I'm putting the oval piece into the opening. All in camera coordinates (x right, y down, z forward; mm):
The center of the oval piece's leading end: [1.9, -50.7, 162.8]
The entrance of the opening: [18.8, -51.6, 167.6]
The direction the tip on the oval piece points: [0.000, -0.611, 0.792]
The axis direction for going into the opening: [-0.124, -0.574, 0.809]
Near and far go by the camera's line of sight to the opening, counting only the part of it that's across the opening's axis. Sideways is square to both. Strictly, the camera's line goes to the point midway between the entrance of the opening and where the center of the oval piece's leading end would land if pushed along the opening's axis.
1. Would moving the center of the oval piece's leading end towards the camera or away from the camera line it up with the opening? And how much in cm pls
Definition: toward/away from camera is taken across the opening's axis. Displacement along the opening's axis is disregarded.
away, 1.03 cm
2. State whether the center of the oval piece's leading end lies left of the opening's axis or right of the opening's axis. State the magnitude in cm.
left, 1.40 cm
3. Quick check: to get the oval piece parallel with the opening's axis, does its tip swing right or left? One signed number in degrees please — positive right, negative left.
-7.3
